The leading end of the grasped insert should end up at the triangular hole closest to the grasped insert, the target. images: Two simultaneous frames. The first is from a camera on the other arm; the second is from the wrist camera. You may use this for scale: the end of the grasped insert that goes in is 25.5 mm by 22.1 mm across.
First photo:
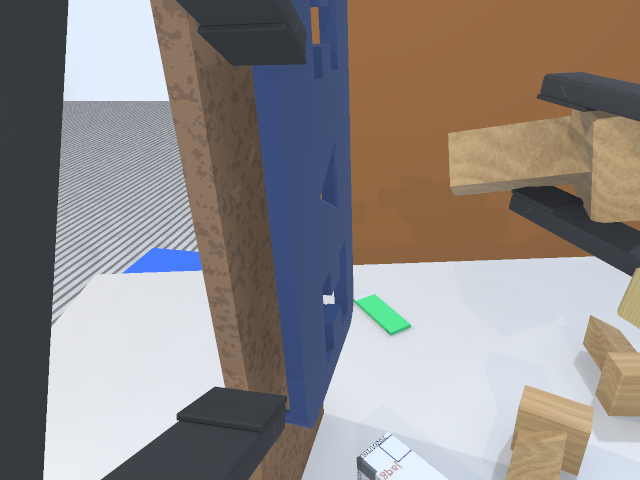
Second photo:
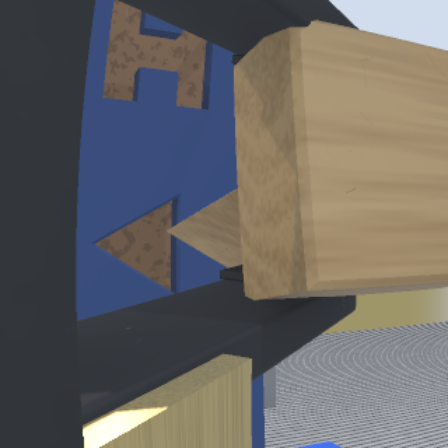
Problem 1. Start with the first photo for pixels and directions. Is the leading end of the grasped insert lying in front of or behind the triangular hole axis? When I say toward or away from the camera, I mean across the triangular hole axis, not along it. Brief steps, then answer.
The first photo: leading end at (450,172), triangular hole at (331,182)
The second photo: leading end at (231,231), triangular hole at (150,245)
Let g be the gap along the axis, d the offset away from the first photo's camera, and s the offset downward in the first photo
s ≈ -5.9 mm
In the first photo it looks 44.2 mm out along the axis: 0.97 g + 0.25 d = 44.2
In the second photo it looks 17.2 mm out along the axis: 0.25 g + 0.93 d - 0.27 s = 17.2
Solving: g = 44.3 mm, d = 4.9 mm
Answer: Behind
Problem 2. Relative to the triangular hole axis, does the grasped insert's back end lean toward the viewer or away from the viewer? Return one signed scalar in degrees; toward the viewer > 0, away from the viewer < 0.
3
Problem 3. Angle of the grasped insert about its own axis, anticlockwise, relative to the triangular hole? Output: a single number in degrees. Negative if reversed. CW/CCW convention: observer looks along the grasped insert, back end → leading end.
1
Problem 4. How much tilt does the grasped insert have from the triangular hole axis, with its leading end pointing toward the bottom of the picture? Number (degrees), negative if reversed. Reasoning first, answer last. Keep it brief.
Leading end at (450,172)
50 mm back along its center line: (604,154)
If it were straight, that would be at (601,177)
The difference has a component of 23.5 px toward the top of the picture
At about 2.99 px/mm, that's 23.5 / 2.99 = 7.9 mm
Its back end leans asin(7.9 / 50) = 9° that way, so its leading end points toward the bottom of the picture
Answer: 9
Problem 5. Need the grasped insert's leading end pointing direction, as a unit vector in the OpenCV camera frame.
[-0.94, 0.07, 0.33]
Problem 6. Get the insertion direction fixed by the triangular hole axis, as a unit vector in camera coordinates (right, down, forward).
[-0.96, -0.08, 0.26]
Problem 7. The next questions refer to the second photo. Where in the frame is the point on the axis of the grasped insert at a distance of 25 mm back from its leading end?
(283,208)
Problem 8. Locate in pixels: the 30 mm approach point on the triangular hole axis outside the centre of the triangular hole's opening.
(182,248)
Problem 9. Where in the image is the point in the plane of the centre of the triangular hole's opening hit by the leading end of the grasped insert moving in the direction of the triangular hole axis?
(172,231)
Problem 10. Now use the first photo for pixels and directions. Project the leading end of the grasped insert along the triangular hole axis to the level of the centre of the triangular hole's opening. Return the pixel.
(335,167)
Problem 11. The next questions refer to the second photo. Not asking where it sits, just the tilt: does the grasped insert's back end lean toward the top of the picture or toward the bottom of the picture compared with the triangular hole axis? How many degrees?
9 degrees up
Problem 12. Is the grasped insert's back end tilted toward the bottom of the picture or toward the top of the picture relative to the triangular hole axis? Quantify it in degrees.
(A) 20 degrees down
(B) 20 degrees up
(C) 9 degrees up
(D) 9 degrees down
C
